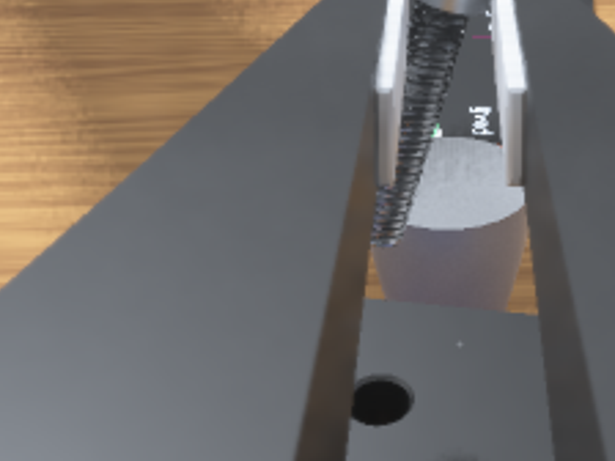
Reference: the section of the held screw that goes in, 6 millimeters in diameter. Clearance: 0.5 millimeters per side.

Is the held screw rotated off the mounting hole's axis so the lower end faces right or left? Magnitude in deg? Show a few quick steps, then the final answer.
Lower end at [376, 231]
20 mm back along its center line: [425, 67]
If it were straight, that would be at [373, 61]
The difference has a component of 51.3 px right
At about 9.48 px/mm, that's 51.3 / 9.48 = 5.4 mm
Its rear end leans asin(5.4 / 20) = 16° that way, so its lower end points left
So: 16 degrees left

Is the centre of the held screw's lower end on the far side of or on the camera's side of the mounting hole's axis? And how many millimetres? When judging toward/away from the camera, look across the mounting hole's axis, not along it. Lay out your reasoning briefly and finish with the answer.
Lower end at [376, 231], mounting hole at [379, 399]
Gap along the axis ≈ 20.1 mm
Pushed straight in, it lands at [379, 390]
Its miss has a component of 8.9 px away from the camera
Scale that way ≈ 6.45 px/mm
Offset = 8.9 / 6.45 = 1.4 mm
So: 1.4 mm to the far side
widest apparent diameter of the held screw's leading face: 52 px
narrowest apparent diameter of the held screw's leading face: 30 px
